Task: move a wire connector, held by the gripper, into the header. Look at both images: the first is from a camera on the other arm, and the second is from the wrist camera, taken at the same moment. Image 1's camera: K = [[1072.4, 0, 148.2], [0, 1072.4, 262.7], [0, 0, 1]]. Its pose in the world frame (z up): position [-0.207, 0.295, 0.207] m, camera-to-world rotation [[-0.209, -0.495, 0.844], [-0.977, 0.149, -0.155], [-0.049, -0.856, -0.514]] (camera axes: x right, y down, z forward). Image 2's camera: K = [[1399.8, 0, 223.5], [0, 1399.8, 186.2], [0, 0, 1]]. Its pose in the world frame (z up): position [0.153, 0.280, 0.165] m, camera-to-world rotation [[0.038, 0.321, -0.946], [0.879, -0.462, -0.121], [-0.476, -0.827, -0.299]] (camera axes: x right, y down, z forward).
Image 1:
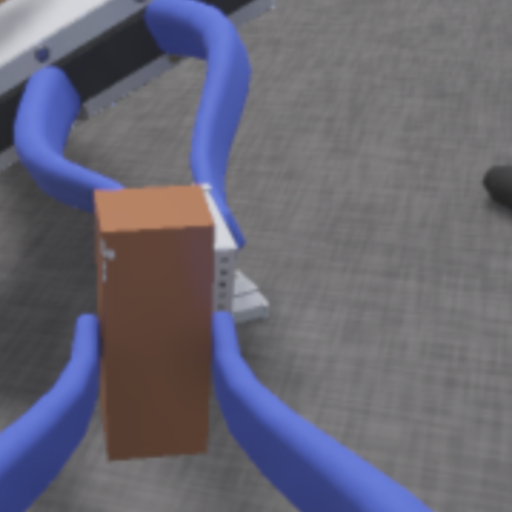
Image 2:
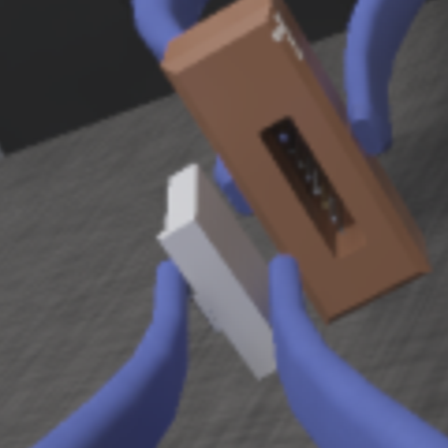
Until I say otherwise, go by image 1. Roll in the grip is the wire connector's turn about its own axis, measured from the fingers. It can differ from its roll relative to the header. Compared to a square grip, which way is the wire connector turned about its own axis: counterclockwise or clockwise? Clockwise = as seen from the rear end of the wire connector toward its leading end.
counterclockwise
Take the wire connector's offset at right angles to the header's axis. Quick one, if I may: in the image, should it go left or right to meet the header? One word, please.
left
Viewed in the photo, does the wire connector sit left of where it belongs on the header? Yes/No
No
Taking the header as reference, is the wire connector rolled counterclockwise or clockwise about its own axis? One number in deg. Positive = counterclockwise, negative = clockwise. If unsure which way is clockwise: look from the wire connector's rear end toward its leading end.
+2
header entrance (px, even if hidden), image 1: (143, 313)
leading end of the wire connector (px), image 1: (221, 301)
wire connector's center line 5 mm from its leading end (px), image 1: (215, 288)
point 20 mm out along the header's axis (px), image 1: (131, 258)
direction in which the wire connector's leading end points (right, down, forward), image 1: [0.18, 0.49, -0.85]
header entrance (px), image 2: (313, 188)
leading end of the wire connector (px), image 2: (224, 230)
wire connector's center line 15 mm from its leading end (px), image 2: (225, 270)
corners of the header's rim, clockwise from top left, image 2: (256, 132), (289, 114), (368, 243), (336, 260)
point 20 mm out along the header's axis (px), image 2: (315, 240)
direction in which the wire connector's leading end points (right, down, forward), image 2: [-0.01, -0.34, 0.94]
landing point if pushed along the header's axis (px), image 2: (224, 229)
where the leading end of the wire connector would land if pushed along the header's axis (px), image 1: (221, 303)
